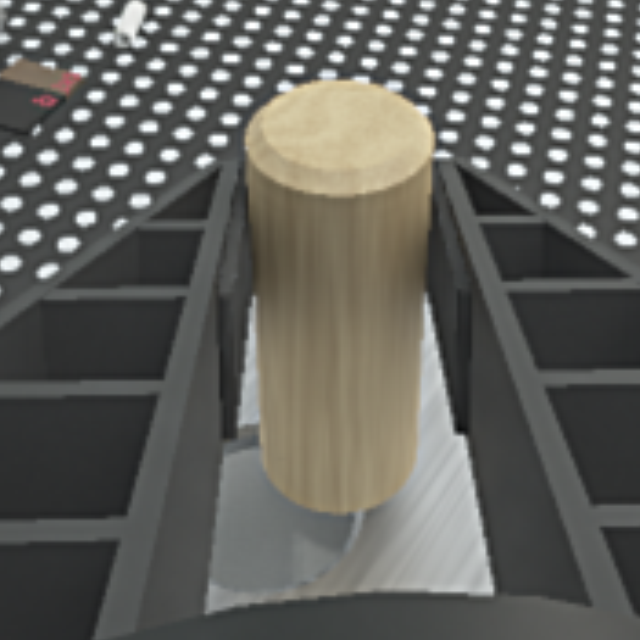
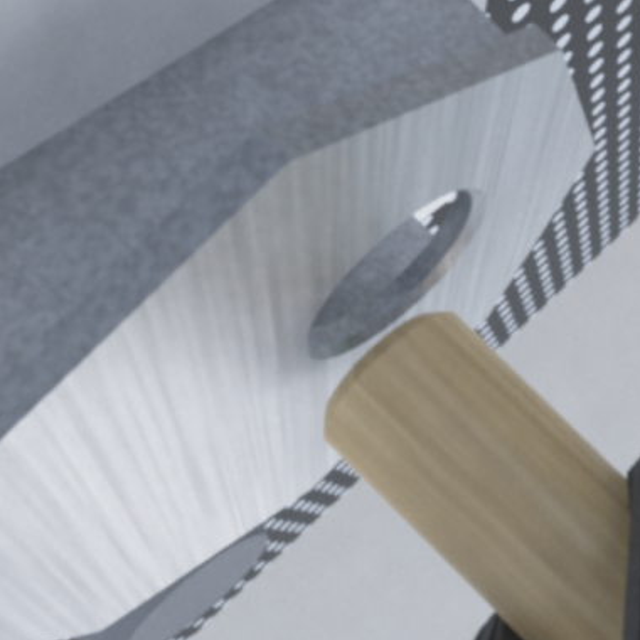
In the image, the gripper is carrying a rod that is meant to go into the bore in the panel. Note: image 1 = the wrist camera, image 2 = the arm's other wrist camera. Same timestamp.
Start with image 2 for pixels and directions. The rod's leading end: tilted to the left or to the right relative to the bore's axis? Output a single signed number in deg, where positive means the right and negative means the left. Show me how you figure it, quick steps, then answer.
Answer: Leading end at (381, 366)
30 mm back along its center line: (551, 534)
If it were straight, that would be at (546, 539)
The difference has a component of 7.0 px to the right
At about 8.23 px/mm, that's 7.0 / 8.23 = 0.9 mm
Its rear end leans asin(0.9 / 30) = 2° that way, so its leading end points to the left
So: -2
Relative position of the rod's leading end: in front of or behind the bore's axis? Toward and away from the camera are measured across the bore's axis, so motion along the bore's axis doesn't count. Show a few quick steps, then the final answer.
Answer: Image 2: leading end at (381, 366), bore at (399, 275)
Image 1: leading end at (339, 455), bore at (263, 502)
Let g be the gap along the axis, d the offset away from image 2's camera, and s the offset to the right in image 2
s ≈ -9.3 mm
In image 2 it looks 6.6 mm out along the axis: 0.96 g + 0.29 d + 0.01 s = 6.6
In image 1 it looks 5.9 mm out along the axis: 0.61 g + 0.76 d + 0.24 s = 5.9
Solving: g = 4.9 mm, d = 6.7 mm
So: behind
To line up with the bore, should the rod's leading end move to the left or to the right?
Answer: right
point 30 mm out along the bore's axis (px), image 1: (263, 351)
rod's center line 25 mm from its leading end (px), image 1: (339, 329)
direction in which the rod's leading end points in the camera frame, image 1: [-0.01, 0.85, 0.52]
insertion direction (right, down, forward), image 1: [-0.04, 0.85, 0.52]
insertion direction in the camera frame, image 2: [-0.70, -0.71, 0.10]
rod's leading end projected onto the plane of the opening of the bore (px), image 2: (354, 338)
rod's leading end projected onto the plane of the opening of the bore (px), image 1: (338, 478)
